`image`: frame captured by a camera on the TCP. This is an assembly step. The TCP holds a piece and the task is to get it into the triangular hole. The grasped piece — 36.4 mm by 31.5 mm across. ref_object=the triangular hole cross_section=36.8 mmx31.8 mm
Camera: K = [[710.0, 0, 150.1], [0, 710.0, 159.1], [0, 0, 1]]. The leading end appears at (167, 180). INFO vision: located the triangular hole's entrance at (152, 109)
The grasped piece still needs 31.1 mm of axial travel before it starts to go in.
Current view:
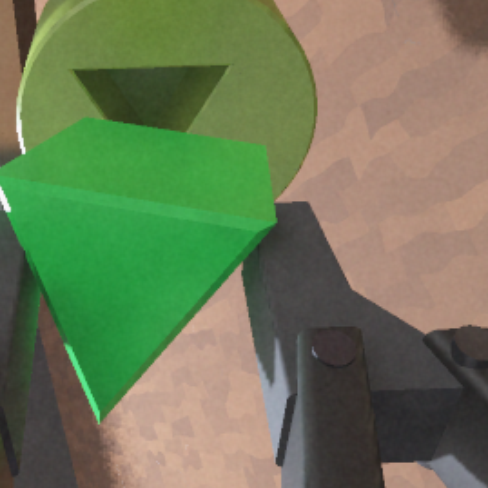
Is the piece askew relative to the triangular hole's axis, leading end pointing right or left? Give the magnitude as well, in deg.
right, 8°
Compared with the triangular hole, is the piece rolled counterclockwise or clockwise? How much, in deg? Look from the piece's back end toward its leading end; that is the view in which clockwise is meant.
clockwise, 8°
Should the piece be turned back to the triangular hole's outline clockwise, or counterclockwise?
counterclockwise
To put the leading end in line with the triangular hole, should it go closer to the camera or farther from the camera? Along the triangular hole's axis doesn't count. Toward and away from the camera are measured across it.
closer
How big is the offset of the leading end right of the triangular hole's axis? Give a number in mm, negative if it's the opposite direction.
1.7
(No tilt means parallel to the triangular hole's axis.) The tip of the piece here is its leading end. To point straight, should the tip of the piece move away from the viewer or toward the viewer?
toward
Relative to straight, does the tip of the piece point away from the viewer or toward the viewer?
away
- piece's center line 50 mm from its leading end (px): (127, 261)
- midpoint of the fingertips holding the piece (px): (141, 245)
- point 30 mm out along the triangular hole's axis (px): (158, 174)
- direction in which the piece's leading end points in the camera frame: [0.13, -0.19, 0.97]
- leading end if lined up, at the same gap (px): (158, 177)
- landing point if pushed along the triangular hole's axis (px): (159, 112)
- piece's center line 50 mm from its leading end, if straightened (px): (188, 365)
